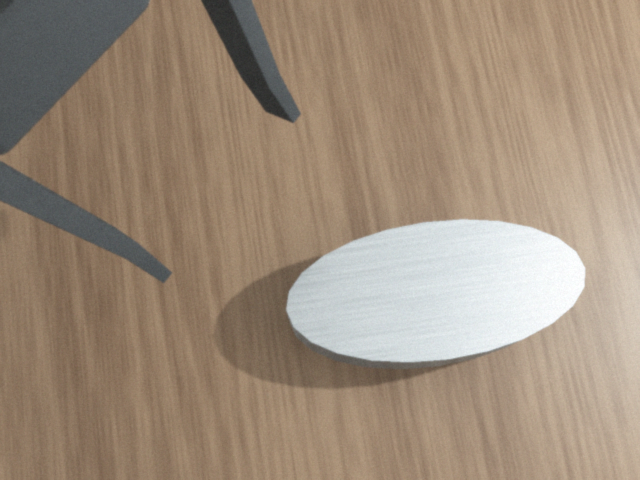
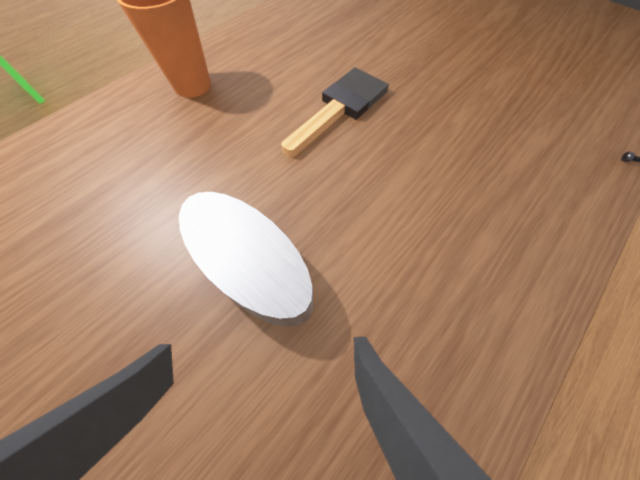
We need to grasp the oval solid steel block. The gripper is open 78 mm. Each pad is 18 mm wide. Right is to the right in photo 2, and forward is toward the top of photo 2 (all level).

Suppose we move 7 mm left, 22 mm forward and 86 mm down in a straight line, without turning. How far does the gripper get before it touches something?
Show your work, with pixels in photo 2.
Path of the gripper's tip: (263, 360) to (278, 335)
Height above the table: 123 mm to 37 mm
Nothing is in the way.
Answer: All the way
